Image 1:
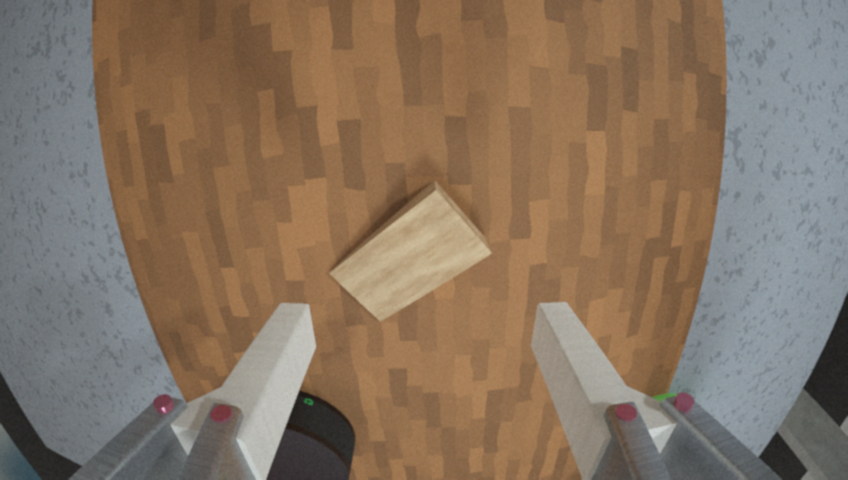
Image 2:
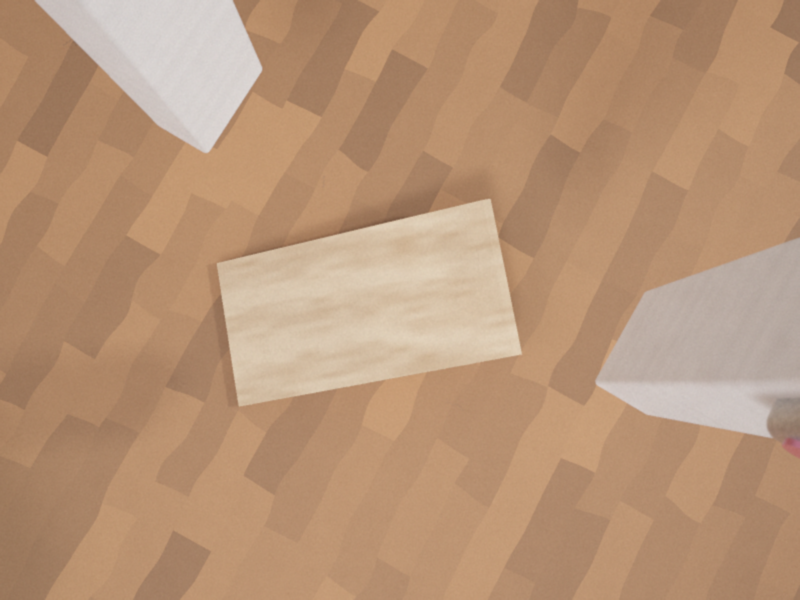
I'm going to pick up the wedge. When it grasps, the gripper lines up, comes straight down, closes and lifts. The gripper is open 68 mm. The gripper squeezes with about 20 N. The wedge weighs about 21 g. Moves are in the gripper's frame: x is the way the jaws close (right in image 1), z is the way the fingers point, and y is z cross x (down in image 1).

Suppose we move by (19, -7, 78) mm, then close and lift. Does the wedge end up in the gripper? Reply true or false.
false

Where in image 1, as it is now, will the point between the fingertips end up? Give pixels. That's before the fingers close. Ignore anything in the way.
(463, 224)

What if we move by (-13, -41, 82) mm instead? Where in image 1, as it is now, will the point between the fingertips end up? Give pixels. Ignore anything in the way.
(394, 153)

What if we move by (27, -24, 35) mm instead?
(499, 218)

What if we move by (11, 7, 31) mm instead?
(452, 298)
